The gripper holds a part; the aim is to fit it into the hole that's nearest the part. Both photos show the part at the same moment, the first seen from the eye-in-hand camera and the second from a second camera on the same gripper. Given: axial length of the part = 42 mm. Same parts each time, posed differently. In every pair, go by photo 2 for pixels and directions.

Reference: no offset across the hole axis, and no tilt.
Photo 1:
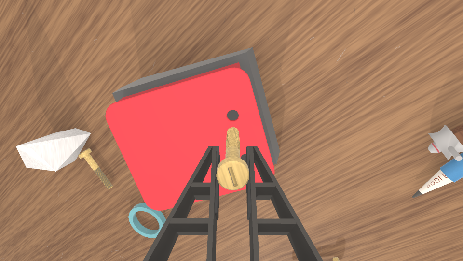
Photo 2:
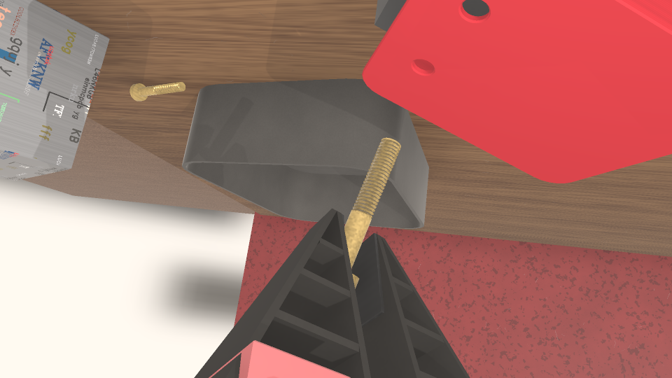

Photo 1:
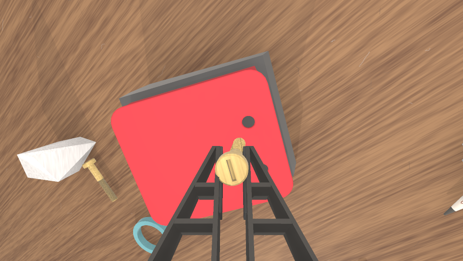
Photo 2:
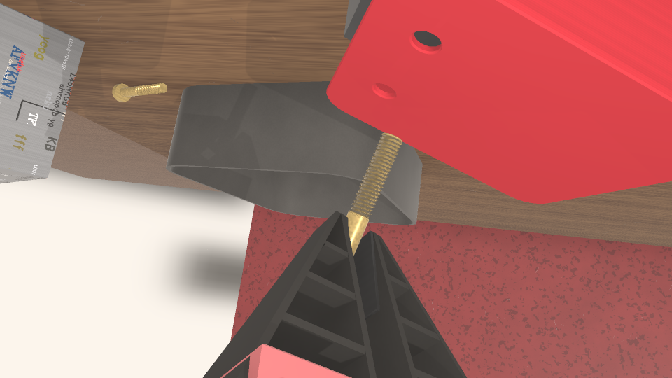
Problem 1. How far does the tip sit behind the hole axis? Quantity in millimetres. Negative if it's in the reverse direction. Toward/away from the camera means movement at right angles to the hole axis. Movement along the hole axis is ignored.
-3.9
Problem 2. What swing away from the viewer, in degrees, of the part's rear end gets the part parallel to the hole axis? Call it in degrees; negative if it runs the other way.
-9
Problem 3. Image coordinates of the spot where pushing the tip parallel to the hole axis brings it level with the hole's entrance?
(410, 95)

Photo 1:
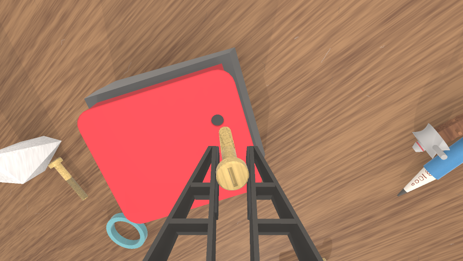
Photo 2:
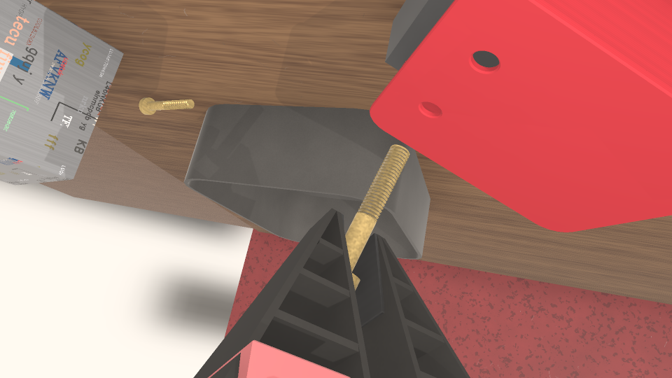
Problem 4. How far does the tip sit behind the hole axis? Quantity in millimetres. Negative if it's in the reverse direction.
-1.3
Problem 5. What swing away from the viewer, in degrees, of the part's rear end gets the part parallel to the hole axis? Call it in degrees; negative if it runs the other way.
0
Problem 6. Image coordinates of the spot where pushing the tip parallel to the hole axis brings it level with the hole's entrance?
(423, 104)
